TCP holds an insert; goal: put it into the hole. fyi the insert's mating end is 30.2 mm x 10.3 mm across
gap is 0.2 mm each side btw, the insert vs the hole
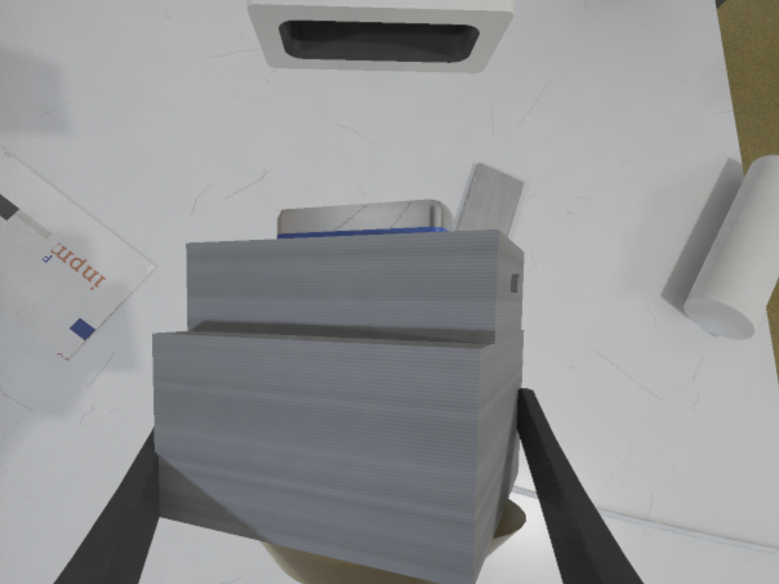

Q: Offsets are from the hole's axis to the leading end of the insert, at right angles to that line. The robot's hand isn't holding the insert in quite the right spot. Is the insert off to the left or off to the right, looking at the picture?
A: It's off to the left.
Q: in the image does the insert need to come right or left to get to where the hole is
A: right
